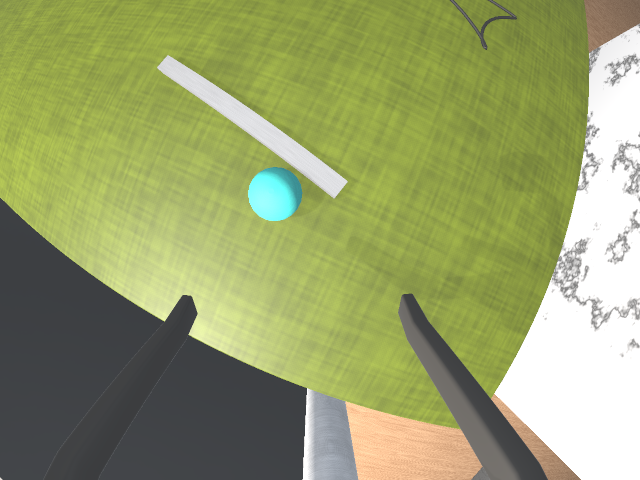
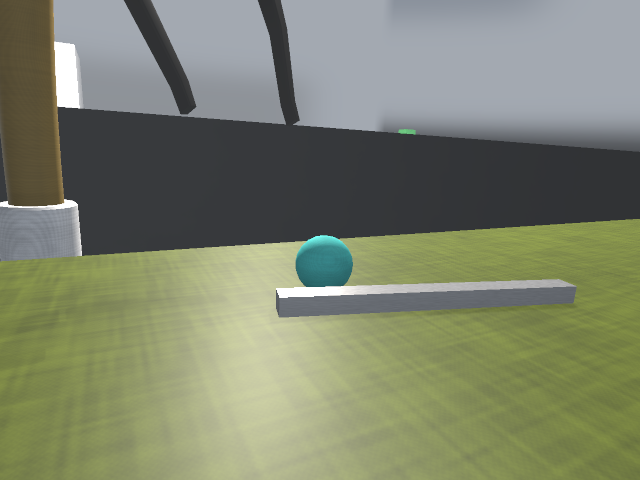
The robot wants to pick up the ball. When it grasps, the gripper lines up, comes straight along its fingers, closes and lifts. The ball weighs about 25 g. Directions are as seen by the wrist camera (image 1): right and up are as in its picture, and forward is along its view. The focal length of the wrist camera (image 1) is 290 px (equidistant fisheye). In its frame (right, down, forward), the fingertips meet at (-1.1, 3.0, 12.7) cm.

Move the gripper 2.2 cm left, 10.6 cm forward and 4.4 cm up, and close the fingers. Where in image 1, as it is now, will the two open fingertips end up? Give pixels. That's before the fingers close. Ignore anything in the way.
(222, 224) and (337, 221)

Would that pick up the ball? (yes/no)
no
